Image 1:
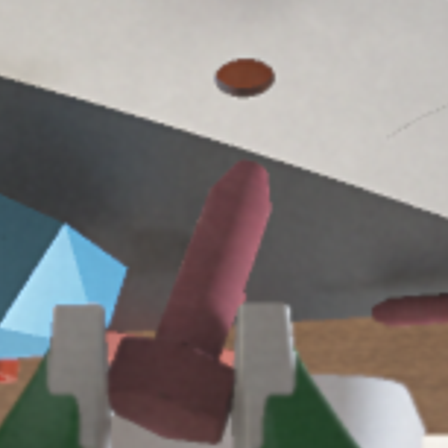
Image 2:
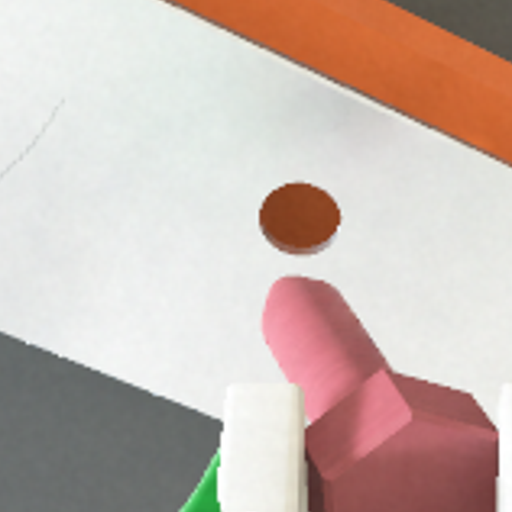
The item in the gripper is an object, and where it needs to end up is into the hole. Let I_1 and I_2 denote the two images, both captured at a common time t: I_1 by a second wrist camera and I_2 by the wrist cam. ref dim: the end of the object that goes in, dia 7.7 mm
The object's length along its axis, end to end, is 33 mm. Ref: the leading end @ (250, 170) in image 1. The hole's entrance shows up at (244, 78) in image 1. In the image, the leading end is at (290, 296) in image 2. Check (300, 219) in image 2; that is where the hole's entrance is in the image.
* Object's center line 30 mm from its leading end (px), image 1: (171, 392)
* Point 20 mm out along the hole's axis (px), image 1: (252, 207)
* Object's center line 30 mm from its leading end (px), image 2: (402, 477)
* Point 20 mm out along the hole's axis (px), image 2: (287, 328)
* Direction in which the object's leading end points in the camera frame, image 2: [-0.32, -0.52, 0.79]
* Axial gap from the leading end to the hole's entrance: 14.6 mm
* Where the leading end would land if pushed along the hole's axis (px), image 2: (299, 219)
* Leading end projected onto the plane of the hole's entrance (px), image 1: (245, 78)

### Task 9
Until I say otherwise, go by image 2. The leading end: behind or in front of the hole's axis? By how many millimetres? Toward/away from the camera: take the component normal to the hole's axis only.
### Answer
0.0 mm

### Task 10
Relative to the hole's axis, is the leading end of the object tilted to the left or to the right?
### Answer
Left

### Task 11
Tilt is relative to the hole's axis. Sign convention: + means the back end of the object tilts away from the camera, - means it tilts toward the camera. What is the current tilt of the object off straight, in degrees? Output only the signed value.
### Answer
-6

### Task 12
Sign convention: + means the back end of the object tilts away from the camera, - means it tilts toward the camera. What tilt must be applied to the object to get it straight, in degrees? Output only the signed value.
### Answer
+6
